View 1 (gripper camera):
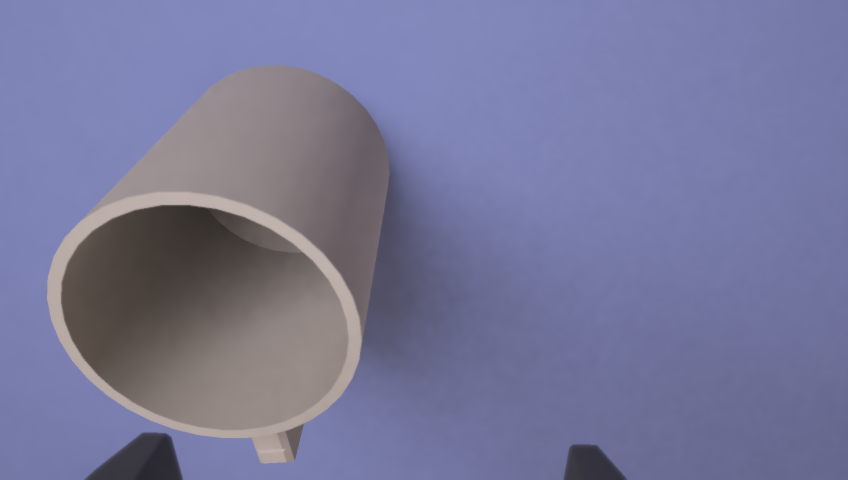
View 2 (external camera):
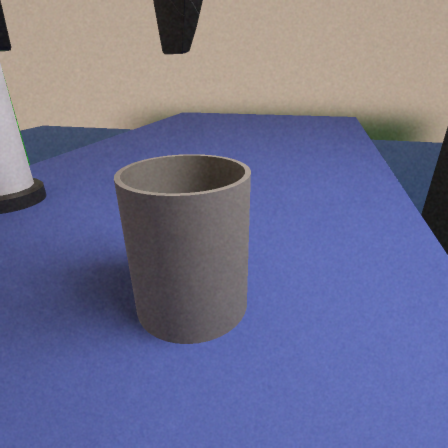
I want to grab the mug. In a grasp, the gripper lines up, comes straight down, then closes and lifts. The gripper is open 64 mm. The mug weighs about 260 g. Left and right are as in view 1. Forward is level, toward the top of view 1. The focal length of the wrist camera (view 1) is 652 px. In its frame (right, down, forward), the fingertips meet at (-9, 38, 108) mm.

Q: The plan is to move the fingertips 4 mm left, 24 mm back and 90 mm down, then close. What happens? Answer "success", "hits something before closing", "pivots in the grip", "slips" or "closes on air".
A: success
